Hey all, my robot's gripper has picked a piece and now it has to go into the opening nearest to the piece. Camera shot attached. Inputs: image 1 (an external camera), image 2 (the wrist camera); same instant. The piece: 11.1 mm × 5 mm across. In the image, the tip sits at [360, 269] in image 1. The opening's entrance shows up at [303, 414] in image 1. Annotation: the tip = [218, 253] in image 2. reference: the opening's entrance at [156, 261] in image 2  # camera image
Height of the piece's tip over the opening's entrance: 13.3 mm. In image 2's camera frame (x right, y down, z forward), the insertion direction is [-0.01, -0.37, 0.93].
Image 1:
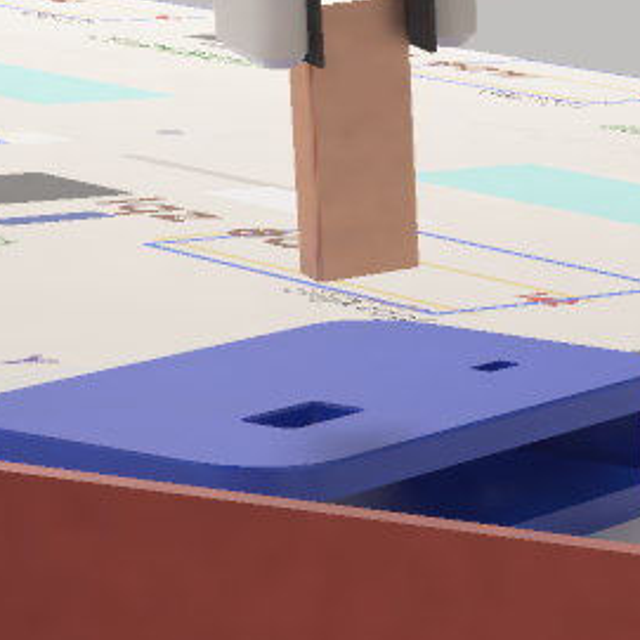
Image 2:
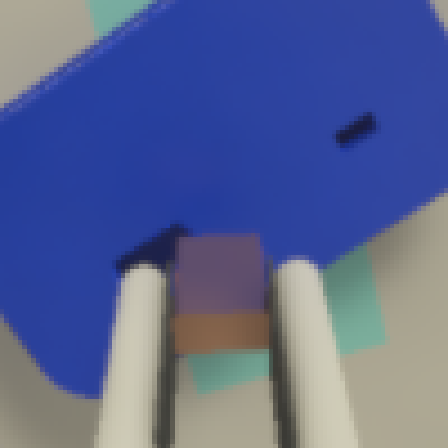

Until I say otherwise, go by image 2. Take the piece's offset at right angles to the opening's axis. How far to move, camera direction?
2.2 mm away from the camera.
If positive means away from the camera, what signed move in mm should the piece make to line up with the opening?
+2.2 mm
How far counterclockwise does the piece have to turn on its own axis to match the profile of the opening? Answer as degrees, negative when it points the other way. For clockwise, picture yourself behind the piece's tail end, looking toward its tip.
29.6
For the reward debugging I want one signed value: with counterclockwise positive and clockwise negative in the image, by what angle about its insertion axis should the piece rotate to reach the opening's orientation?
29.6°
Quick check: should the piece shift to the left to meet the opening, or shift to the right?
It should shift to the left.
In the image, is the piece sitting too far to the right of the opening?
Yes
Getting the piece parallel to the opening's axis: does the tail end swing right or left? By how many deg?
6.6° right
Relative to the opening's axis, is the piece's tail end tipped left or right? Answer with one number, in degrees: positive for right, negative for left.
-6.6
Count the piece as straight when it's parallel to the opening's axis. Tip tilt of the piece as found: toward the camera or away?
As found, the tip is tilted 2.8° toward the camera.
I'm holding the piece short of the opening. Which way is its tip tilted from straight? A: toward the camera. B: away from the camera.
A
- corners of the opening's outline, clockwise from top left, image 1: [238, 420], [314, 401], [366, 409], [291, 428]
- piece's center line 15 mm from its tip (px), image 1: [352, 119]
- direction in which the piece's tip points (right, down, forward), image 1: [0.01, 0.93, 0.37]
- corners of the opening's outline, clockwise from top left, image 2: [110, 266], [180, 220], [203, 255], [133, 300]
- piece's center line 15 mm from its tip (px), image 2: [220, 294]
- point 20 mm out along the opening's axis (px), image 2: [165, 302]
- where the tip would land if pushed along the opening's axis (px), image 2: [209, 229]
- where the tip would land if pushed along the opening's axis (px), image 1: [358, 401]
